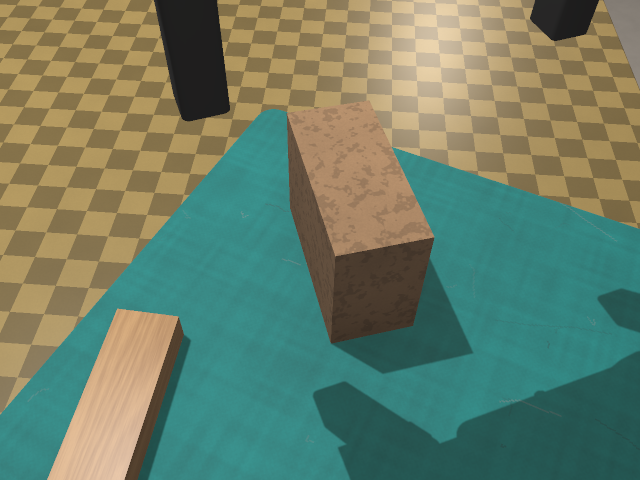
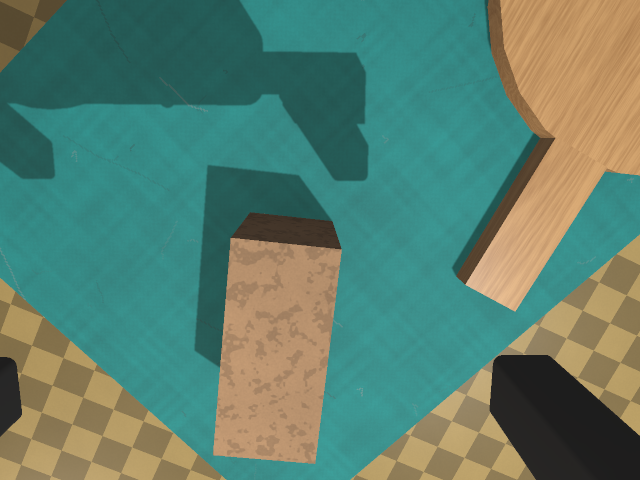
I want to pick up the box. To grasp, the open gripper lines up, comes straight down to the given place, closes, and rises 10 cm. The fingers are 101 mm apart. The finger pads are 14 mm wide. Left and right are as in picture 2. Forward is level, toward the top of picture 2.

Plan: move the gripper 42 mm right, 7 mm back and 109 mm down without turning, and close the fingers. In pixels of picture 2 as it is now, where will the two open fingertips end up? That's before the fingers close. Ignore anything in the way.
(261, 280) and (495, 280)

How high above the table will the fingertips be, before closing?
15 mm

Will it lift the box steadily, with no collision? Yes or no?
No

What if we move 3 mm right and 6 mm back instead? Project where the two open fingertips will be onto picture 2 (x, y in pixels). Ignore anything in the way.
(38, 411) and (502, 408)
